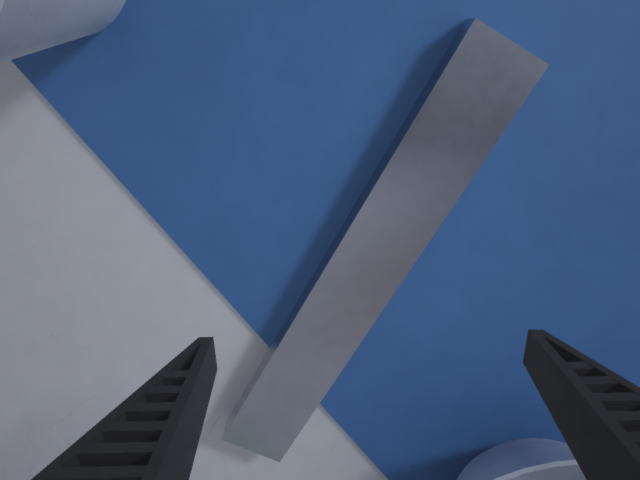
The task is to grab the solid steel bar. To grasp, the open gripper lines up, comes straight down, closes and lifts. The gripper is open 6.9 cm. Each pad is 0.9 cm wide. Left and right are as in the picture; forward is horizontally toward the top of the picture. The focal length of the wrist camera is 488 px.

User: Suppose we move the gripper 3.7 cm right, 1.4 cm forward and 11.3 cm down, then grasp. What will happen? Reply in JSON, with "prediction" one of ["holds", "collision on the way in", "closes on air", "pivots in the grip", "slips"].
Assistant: {"prediction": "closes on air"}
